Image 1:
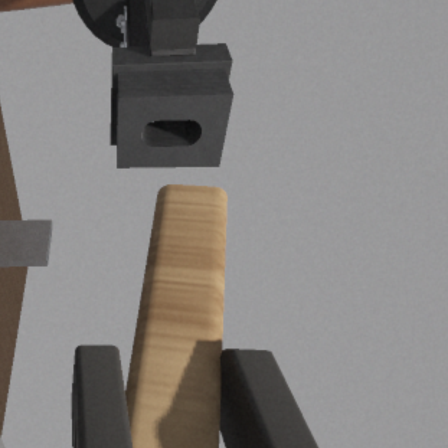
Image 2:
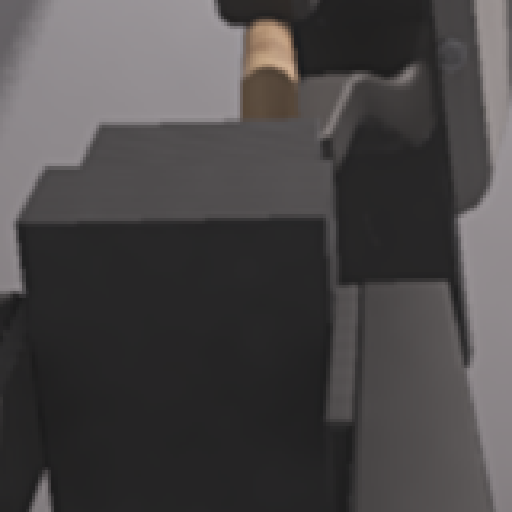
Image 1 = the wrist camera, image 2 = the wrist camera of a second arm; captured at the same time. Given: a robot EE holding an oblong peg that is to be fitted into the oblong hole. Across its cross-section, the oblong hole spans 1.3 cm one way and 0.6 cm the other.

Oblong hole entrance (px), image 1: (171, 133)
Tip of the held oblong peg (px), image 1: (191, 197)
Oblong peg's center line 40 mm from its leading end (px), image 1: (173, 387)
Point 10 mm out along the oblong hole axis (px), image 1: (174, 157)
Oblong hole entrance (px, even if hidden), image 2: (220, 265)
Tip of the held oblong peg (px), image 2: (270, 132)
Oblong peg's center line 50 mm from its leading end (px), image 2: (267, 57)
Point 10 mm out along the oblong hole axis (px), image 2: (231, 217)
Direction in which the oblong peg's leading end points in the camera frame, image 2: [0.09, 0.28, -0.96]
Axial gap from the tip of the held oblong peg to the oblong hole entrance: 27.7 mm
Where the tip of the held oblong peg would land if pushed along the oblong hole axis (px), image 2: (246, 248)
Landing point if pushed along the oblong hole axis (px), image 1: (178, 124)
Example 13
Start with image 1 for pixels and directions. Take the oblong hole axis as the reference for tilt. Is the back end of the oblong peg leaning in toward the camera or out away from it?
away
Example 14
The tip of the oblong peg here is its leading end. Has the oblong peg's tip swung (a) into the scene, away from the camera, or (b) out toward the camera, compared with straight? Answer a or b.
b
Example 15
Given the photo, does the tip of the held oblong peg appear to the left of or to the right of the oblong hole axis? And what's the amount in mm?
Right, 1.9 mm
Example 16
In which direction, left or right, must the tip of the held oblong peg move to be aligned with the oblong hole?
Left
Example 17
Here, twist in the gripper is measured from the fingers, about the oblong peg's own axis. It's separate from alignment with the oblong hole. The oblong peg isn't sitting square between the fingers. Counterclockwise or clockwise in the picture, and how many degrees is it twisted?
Counterclockwise, 7°
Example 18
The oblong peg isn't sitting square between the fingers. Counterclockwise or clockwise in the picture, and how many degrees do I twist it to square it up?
Clockwise, 7°
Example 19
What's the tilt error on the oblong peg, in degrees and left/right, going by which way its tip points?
9° right
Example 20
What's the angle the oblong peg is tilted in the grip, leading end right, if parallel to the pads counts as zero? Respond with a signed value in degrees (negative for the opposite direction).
12
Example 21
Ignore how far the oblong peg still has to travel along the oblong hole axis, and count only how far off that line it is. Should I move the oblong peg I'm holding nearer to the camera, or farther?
I should move it farther.
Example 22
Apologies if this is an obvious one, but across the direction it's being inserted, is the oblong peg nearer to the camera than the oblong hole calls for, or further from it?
nearer
